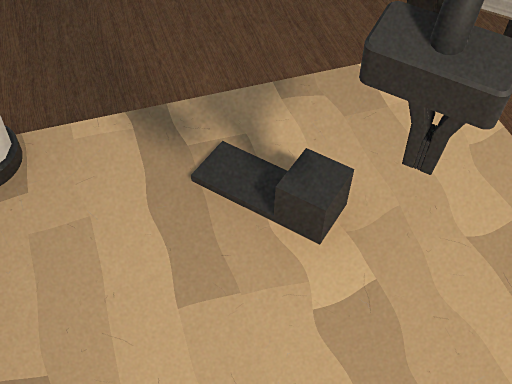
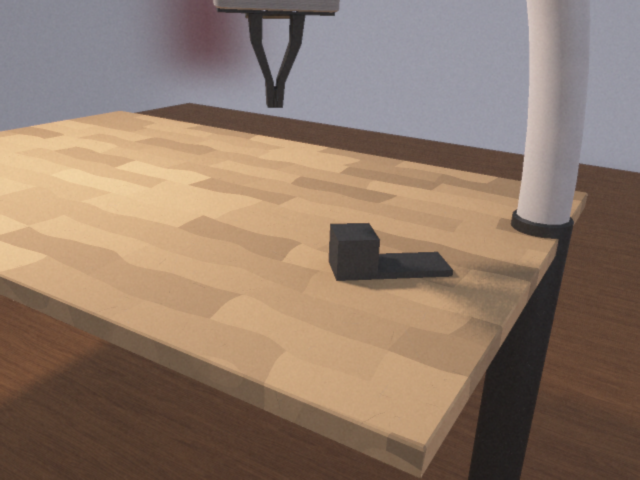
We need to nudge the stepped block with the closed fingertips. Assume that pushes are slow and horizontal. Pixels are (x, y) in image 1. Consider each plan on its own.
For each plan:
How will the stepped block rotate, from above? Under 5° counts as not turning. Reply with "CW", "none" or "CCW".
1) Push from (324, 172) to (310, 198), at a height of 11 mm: CW
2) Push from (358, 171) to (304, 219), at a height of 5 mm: CW
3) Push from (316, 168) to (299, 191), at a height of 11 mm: none
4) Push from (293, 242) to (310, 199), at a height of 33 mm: CCW
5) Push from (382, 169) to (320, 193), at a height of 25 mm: CW
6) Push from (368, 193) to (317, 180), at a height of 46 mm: none
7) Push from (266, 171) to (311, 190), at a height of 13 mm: CW
